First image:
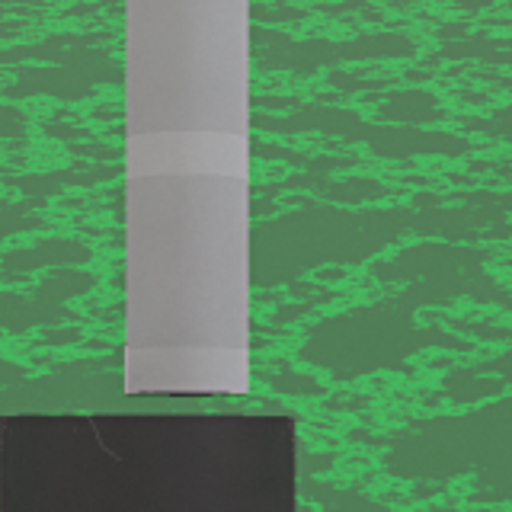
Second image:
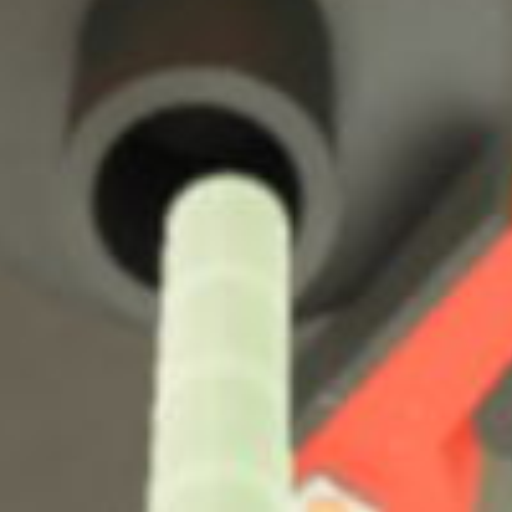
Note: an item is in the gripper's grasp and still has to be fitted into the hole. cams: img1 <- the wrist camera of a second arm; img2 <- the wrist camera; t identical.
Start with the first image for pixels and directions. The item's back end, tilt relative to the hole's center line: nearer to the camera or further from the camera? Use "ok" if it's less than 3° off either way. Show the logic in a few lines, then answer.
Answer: Tip at (186, 394)
20 mm back along its center line: (187, 121)
If it were straight, that would be at (187, 121)
The difference has a component of 0.0 px further from the camera
At about 2.14 px/mm, that's 0.0 / 2.14 = 0.0 mm
Its back end leans asin(0.0 / 20) = 0° that way
Answer: ok
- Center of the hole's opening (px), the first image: (147, 417)
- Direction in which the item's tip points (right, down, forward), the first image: [0.00, 1.00, -0.05]
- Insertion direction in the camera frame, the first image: [0.00, 1.00, -0.05]
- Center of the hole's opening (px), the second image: (197, 202)
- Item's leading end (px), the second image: (227, 232)
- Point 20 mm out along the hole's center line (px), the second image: (192, 312)
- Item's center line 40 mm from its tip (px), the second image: (220, 473)
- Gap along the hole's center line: 1.7 mm
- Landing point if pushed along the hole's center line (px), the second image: (227, 223)
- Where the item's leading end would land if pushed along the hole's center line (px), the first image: (186, 417)
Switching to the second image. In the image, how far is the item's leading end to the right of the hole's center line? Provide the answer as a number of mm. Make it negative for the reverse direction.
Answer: +2.4
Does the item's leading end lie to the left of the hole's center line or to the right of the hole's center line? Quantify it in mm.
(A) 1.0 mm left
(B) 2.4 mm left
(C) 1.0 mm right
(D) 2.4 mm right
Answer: D
